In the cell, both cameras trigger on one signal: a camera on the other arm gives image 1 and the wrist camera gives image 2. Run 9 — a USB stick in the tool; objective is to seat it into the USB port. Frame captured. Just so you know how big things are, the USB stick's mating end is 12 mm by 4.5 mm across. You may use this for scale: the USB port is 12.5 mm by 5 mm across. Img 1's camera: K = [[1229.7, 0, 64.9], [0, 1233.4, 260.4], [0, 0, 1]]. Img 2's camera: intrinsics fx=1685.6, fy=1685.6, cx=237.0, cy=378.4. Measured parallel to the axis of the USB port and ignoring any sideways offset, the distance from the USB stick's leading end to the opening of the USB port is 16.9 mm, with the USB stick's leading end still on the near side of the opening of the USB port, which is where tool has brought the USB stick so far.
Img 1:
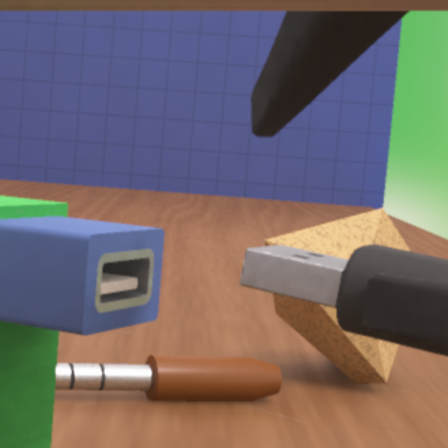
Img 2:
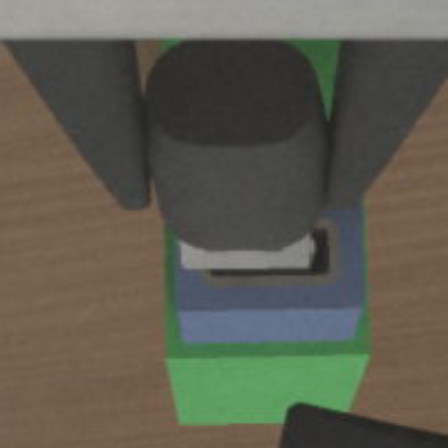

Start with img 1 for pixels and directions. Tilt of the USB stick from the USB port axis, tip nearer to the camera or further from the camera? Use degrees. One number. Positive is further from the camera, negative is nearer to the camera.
-3
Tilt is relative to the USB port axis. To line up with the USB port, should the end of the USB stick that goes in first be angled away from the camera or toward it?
away
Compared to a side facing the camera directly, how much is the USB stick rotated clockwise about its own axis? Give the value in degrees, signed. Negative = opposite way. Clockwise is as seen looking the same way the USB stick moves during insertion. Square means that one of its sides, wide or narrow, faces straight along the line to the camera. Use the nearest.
-7
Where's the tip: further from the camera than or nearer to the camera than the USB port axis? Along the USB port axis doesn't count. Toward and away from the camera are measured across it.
Further
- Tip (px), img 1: (260, 264)
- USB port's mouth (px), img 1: (125, 279)
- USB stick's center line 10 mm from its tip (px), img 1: (339, 282)
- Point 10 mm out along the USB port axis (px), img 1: (196, 290)
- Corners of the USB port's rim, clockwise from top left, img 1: (102, 263), (150, 257), (147, 295), (99, 303)
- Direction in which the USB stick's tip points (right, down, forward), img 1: [-0.86, -0.21, 0.47]
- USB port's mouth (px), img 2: (269, 252)
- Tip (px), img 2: (246, 246)
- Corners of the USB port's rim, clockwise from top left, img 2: (208, 230), (328, 228), (329, 274), (209, 277)
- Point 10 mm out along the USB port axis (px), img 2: (271, 226)
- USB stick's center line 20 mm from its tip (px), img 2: (238, 162)
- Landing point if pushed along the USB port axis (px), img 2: (245, 289)
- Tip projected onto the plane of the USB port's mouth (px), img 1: (137, 248)
